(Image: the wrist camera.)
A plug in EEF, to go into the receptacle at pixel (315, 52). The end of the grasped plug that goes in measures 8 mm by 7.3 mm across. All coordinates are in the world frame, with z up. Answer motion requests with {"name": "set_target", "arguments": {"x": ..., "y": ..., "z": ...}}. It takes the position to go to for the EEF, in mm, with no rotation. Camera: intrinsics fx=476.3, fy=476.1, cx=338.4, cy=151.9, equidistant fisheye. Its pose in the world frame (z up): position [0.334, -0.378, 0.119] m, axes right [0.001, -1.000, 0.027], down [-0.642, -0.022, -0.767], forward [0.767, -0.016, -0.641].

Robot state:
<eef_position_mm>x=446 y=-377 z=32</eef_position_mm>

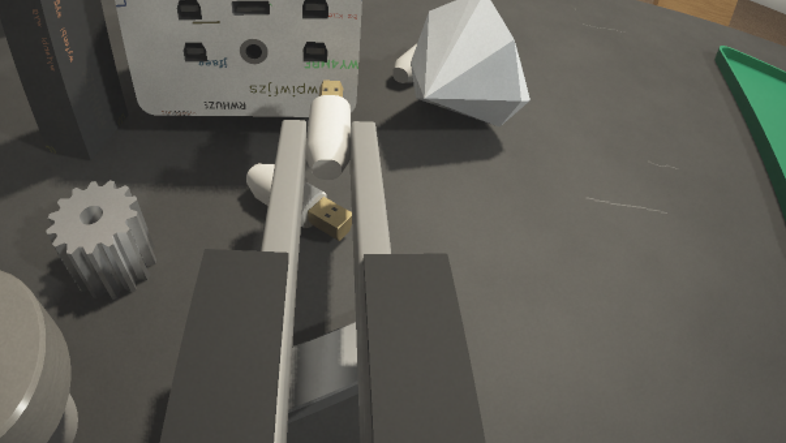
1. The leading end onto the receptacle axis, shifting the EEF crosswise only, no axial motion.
{"name": "set_target", "arguments": {"x": 446, "y": -371, "z": 41}}
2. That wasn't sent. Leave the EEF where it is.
{"name": "set_target", "arguments": {"x": 446, "y": -377, "z": 32}}
